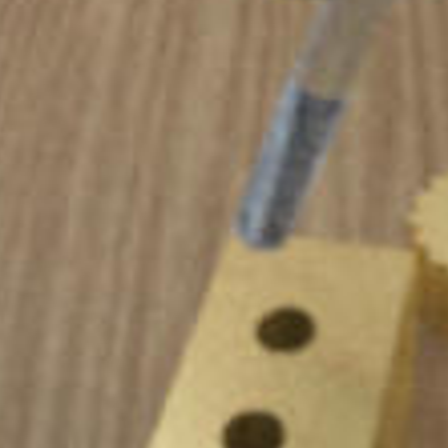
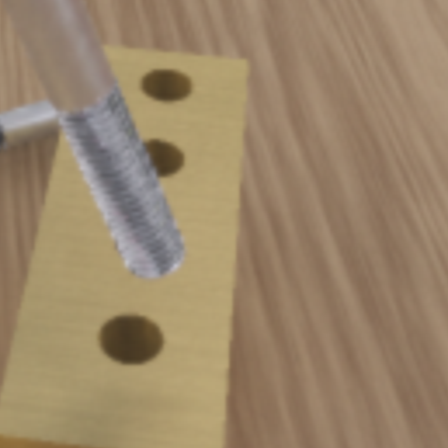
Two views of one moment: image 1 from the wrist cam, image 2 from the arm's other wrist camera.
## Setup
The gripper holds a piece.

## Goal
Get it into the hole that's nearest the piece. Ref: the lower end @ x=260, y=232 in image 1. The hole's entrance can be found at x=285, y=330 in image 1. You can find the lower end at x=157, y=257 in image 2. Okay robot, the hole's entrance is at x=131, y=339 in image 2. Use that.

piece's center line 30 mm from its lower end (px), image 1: x=325, y=73
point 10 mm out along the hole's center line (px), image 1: x=279, y=287
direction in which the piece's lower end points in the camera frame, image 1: [-0.37, 0.60, 0.71]
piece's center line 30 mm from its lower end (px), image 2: x=79, y=81
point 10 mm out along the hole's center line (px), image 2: x=135, y=292
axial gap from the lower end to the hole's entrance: 19.2 mm
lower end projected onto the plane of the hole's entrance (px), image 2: x=145, y=350
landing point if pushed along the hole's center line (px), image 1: x=274, y=319
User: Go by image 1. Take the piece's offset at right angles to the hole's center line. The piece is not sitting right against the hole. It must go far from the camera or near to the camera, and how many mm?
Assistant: Near to the camera, by 2.5 mm.
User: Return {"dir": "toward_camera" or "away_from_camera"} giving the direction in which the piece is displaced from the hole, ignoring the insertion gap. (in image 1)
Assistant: {"dir": "away_from_camera"}
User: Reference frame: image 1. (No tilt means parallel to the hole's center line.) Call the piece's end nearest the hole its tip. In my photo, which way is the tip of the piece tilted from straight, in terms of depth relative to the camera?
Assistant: Away from the camera
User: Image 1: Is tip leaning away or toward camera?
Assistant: away
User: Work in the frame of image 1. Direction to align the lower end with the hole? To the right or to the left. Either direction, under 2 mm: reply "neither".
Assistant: neither
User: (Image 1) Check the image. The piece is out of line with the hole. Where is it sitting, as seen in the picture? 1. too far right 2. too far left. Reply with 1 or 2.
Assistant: 2
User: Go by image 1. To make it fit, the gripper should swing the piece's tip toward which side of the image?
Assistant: Right
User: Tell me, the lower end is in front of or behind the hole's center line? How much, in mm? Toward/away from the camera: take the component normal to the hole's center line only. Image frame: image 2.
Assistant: in front, 1.9 mm
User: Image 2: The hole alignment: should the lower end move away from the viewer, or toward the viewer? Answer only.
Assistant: away
